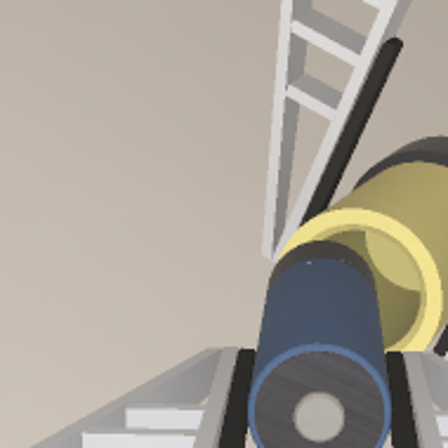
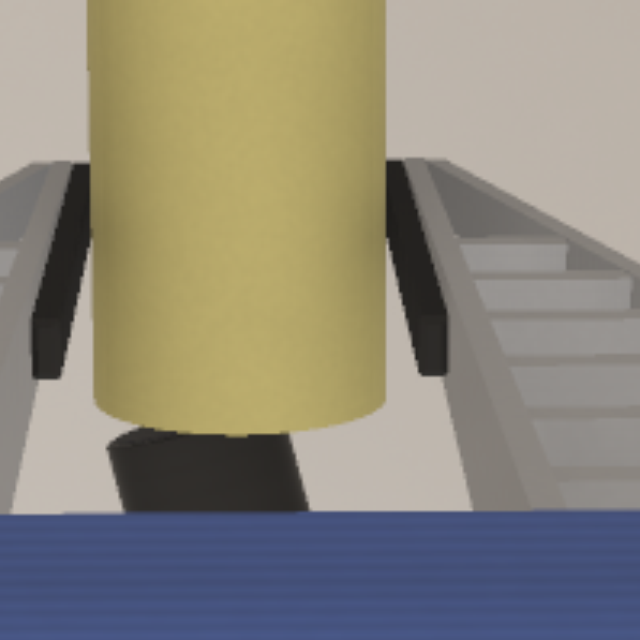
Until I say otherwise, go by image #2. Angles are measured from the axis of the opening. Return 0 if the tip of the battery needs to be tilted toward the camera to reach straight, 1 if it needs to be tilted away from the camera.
0

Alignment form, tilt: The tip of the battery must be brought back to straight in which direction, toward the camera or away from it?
The tip must be brought back 9° toward the camera.

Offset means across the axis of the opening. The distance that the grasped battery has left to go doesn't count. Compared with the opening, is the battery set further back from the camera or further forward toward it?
Further back

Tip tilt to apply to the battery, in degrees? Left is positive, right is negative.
-14°

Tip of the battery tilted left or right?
Left

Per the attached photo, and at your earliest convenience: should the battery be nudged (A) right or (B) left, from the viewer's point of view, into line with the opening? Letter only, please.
A

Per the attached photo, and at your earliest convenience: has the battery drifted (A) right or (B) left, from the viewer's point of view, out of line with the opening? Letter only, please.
B

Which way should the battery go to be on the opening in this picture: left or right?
right
